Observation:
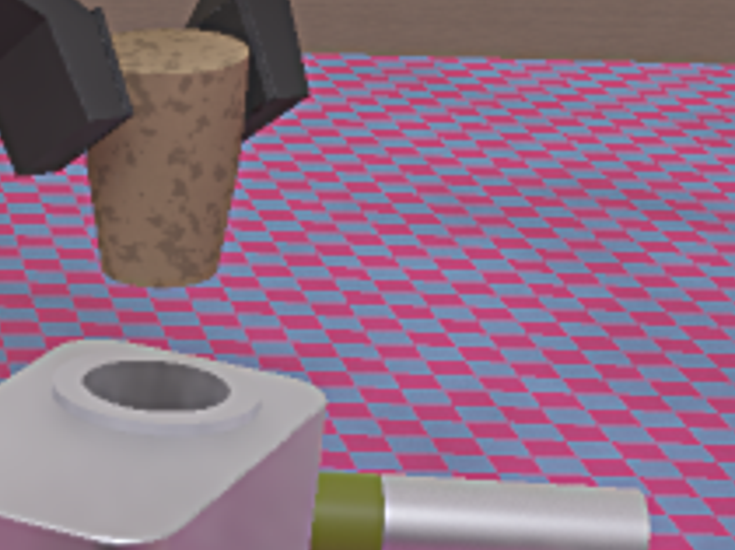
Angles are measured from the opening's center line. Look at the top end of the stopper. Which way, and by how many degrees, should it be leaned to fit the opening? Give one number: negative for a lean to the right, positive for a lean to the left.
-3°
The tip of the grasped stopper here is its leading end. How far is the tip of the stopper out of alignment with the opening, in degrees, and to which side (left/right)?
3 degrees, right
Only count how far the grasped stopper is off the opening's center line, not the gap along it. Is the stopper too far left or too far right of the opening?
left
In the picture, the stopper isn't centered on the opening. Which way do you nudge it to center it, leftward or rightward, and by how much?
Rightward, 1.2 mm
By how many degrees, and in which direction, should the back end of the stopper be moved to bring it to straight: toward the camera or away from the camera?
3°, away from the camera
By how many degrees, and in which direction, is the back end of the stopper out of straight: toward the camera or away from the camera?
3°, toward the camera
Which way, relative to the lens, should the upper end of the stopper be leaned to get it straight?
Away from the lens
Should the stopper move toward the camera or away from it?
away
